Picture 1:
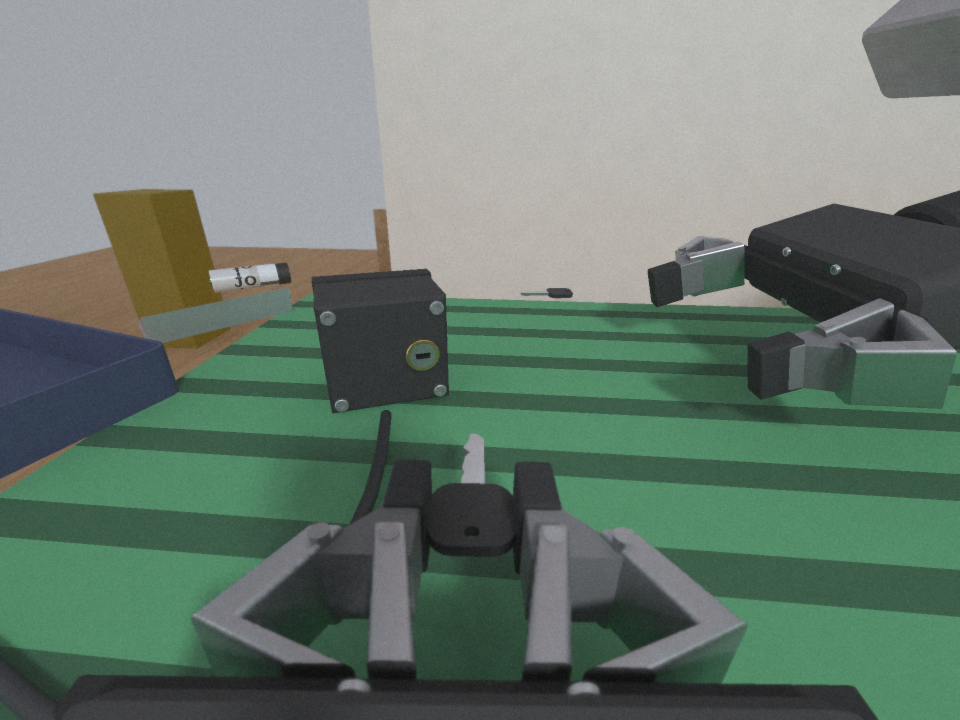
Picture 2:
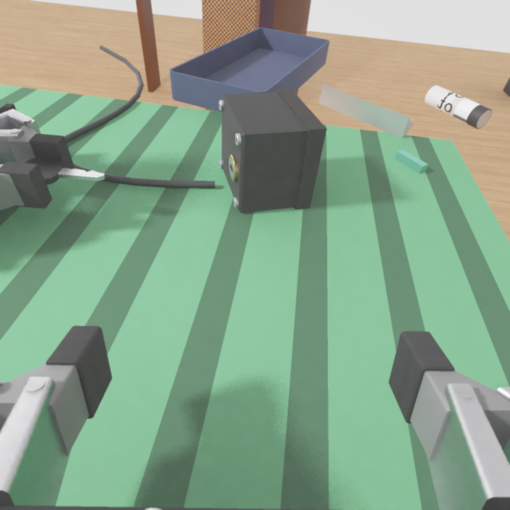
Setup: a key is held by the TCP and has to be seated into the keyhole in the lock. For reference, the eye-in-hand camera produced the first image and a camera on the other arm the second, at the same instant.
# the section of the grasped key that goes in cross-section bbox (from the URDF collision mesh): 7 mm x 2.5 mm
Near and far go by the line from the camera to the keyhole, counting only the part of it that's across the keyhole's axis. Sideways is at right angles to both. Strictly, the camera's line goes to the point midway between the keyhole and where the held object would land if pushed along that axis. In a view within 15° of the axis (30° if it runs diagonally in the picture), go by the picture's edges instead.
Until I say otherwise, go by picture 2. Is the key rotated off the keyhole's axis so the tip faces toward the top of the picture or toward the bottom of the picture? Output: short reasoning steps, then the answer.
Tip at [104, 176]
30 mm back along its center line: [53, 172]
If it were straight, that would be at [49, 180]
The difference has a component of 8.8 px toward the top of the picture
At about 1.79 px/mm, that's 8.8 / 1.79 = 4.9 mm
Its rear end leans asin(4.9 / 30) = 9° that way, so its tip points toward the bottom of the picture
Final answer: Down
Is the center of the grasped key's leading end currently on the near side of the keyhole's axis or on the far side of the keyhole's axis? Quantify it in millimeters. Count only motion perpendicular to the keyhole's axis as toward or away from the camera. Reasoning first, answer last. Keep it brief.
Picture 2: tip at [104, 176], keyhole at [231, 168]
Picture 1: tip at [473, 436], keyhole at [423, 356]
Let g be the gap along the axis, d the offset away from picture 2's camera, and s the offset downward in picture 2
s ≈ -1.2 mm
In picture 2 it looks 75.7 mm out along the axis: 0.98 g + 0.19 d = 75.7
In picture 1 it looks 2.9 mm across the axis (right is positive): -0.98 d + 0.17 s = 2.9
Solving: g = 77.9 mm, d = -3.2 mm
Final answer: Near side, 3.2 mm
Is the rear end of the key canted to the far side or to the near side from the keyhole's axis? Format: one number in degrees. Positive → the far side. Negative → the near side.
+15
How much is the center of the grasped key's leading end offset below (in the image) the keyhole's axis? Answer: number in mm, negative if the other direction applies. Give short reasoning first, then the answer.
Tip at [104, 176], keyhole at [231, 168]
Gap along the axis ≈ 77.8 mm
Pushed straight in, it lands at [232, 165]
Its miss has a component of 2.0 px toward the top of the picture
Scale that way ≈ 1.59 px/mm
Offset = 2.0 / 1.59 = 1.3 mm
Final answer: -1.3
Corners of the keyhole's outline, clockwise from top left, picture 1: [415, 354], [430, 352], [430, 357], [415, 359]
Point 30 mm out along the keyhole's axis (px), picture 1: [436, 382]
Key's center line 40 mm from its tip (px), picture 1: [471, 524]
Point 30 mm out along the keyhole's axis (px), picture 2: [185, 171]
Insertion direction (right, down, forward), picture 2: [0.96, -0.14, 0.23]
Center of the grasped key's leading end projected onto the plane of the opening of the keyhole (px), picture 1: [426, 350]
